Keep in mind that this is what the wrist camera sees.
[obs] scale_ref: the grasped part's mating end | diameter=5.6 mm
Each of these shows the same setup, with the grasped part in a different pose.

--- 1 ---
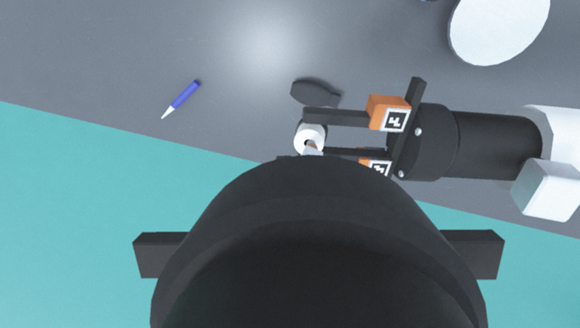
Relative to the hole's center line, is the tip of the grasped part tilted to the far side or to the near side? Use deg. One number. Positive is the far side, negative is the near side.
+13
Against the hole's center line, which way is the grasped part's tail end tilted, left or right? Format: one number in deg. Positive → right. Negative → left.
+4
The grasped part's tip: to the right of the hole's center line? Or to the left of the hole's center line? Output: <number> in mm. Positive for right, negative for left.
+1.5
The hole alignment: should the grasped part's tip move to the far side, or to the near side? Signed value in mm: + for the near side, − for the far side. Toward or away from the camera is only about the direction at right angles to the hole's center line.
-0.9
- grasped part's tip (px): [310, 143]
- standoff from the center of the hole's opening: 0.8 mm

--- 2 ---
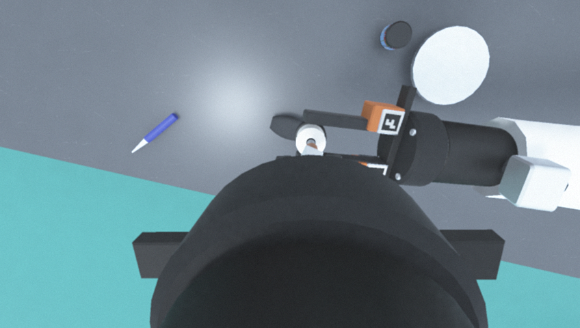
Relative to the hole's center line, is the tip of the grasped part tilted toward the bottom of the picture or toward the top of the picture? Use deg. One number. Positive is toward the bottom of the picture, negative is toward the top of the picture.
0
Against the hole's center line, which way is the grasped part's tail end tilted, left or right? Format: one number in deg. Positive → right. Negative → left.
0
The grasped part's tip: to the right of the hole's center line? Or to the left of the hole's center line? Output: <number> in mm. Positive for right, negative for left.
0.0
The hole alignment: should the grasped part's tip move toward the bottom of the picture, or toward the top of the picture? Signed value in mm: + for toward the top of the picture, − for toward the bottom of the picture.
0.0
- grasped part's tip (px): [310, 143]
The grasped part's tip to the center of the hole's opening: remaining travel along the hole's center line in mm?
Unclear when looking along the axis: about 0 to 17 mm. A side view would settle it.

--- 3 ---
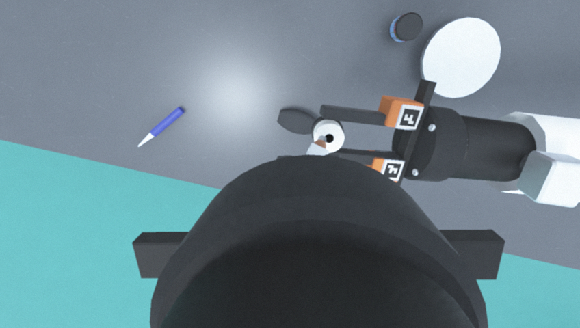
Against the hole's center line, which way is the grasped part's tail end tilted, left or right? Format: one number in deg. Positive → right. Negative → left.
-9
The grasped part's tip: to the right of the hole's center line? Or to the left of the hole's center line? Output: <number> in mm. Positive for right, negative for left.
-4.6
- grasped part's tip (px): [322, 139]
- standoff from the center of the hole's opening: 2.1 mm

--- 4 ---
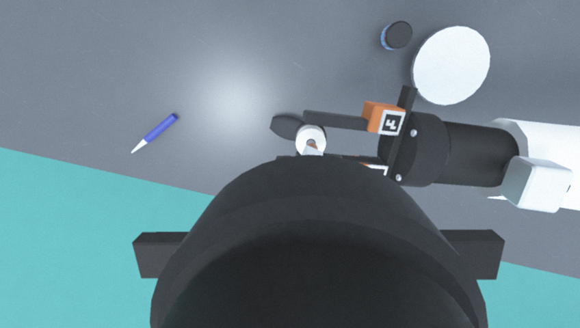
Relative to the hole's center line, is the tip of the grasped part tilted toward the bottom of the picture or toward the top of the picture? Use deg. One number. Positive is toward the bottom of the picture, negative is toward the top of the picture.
0
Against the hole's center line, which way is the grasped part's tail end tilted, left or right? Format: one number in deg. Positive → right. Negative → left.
0
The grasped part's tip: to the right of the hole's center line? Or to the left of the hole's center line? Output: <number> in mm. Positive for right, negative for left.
0.0
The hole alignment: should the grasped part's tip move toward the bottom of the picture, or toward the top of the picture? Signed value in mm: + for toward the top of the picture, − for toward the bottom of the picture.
-0.1
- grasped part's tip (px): [310, 143]
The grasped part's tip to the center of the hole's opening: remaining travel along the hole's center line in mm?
Unclear when looking along the axis: about 0 to 16 mm. A side view would settle it.

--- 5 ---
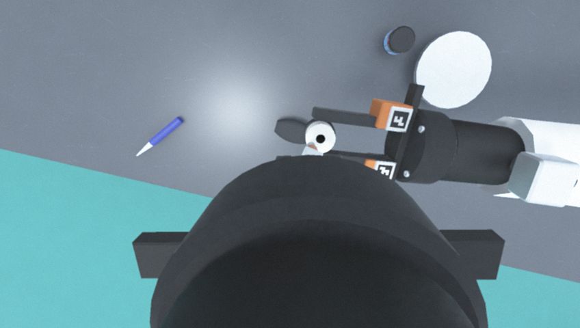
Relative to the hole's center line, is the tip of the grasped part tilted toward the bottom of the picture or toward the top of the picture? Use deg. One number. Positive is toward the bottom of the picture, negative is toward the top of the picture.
0
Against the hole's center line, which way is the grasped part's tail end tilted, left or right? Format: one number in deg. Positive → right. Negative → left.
0
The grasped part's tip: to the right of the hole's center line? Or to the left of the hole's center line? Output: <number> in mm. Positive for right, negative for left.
-6.5
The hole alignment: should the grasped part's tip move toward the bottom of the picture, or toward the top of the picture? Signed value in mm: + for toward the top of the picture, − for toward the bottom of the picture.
+3.6
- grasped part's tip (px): [310, 145]
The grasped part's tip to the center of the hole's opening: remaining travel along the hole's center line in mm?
Unclear when looking along the axis: about 0 to 20 mm. A side view would settle it.

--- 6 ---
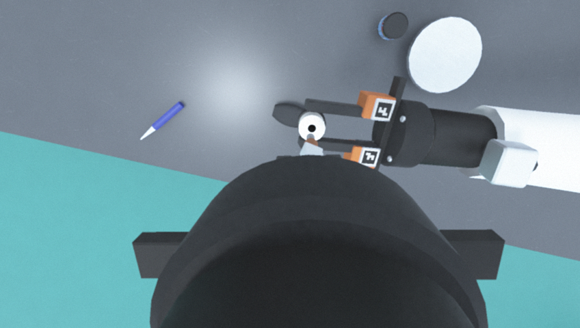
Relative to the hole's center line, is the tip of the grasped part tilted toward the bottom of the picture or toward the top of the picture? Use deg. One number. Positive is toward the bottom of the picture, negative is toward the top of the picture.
-3
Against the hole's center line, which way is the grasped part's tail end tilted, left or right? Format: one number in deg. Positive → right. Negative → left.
0
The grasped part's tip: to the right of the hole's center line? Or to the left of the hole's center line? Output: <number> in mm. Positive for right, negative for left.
-1.5
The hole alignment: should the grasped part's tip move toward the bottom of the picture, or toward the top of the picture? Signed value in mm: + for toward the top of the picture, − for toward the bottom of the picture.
-1.3
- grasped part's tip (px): [310, 137]
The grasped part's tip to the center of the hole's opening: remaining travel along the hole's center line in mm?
Unclear when looking along the axis: about 24 to 46 mm. A side view would settle it.

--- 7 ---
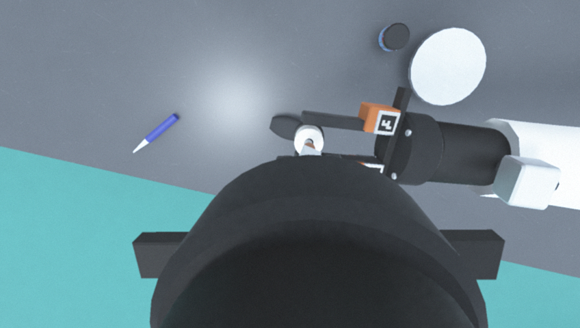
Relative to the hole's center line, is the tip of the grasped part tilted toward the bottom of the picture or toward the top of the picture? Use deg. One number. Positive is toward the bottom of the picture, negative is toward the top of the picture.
0
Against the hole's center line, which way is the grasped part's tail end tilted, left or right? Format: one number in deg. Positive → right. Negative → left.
+2
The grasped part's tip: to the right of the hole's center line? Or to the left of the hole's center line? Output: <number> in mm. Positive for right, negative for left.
-0.7
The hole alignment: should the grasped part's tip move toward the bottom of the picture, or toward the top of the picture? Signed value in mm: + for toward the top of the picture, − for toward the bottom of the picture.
-1.6
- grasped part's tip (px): [307, 143]
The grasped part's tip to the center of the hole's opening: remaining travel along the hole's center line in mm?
Unclear when looking along the axis: about 2 to 23 mm. A side view would settle it.
